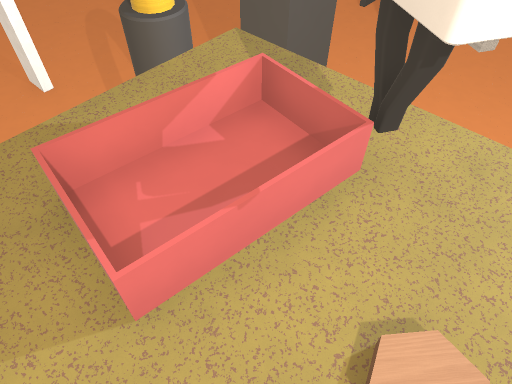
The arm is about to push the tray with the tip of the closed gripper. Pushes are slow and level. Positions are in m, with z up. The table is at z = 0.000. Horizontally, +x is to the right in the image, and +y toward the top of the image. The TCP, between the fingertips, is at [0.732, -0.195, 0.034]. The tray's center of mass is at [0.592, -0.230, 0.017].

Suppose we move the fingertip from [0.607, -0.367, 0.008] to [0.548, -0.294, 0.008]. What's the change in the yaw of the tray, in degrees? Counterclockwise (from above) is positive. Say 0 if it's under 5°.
-22
